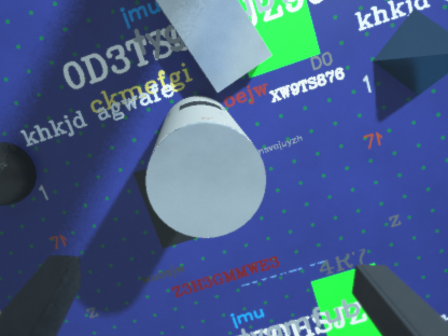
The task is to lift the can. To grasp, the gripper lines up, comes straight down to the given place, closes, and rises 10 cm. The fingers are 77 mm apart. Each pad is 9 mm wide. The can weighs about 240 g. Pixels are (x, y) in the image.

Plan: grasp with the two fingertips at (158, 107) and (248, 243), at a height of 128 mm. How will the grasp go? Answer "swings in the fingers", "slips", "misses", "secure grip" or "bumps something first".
secure grip
